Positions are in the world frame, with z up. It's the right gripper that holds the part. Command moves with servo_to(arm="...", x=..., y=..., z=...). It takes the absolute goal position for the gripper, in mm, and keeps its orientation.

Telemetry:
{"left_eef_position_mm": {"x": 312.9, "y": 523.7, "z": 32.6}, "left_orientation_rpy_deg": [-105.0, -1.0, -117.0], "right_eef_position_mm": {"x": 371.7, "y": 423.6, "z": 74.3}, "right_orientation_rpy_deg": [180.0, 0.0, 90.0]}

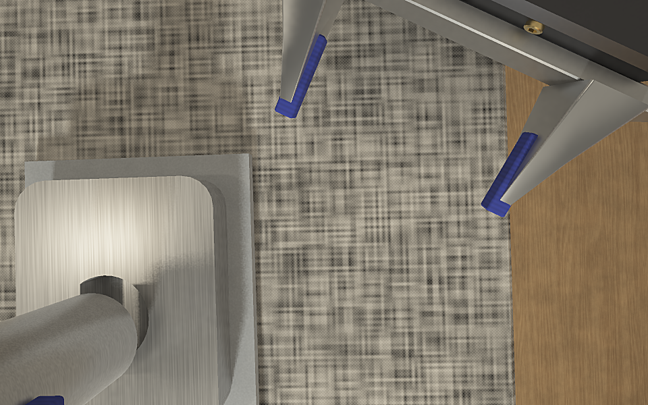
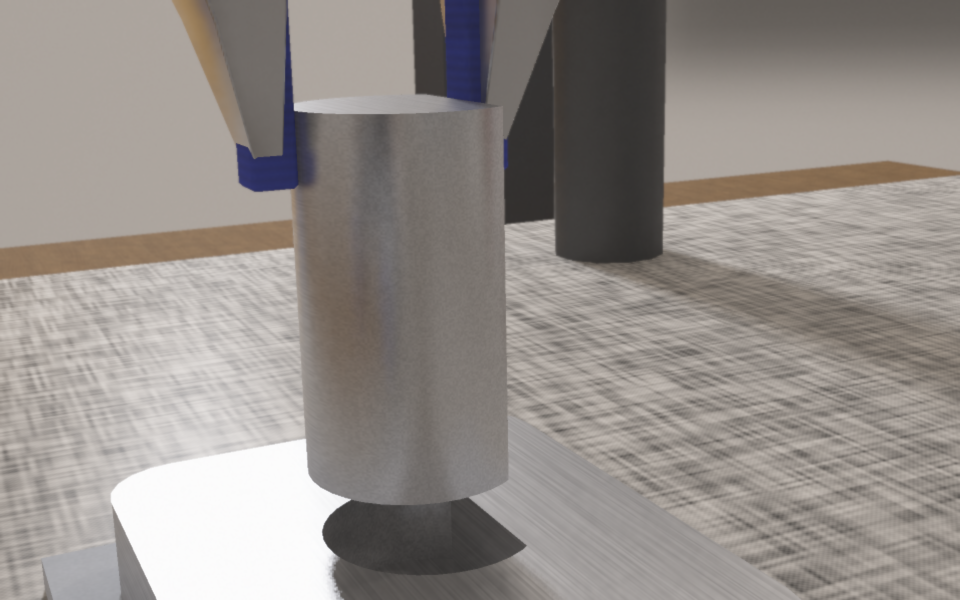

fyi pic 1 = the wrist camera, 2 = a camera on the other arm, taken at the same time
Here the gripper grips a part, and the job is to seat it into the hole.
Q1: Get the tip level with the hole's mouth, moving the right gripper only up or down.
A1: servo_to(arm="right", x=371.7, y=423.6, z=65.7)
